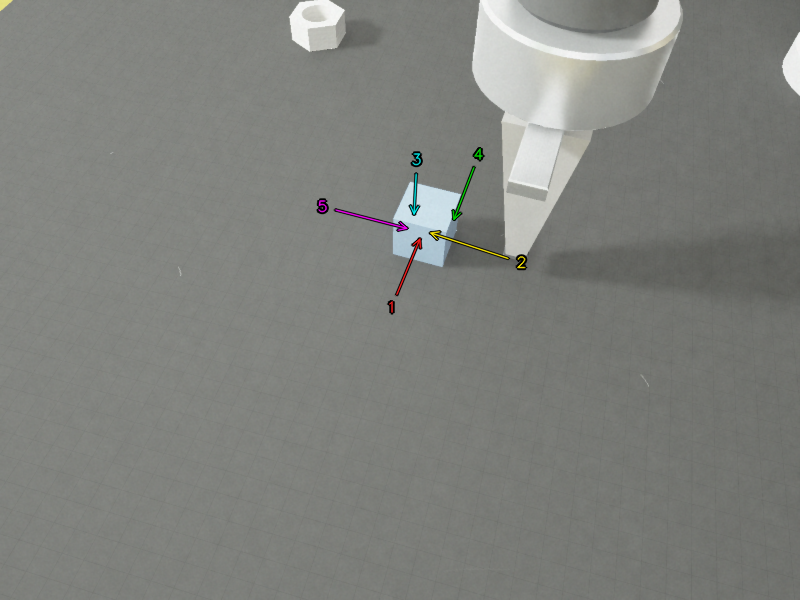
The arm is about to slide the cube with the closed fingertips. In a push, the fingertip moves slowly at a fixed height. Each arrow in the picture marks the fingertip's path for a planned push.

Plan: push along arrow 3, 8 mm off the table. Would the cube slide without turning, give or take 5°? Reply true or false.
false
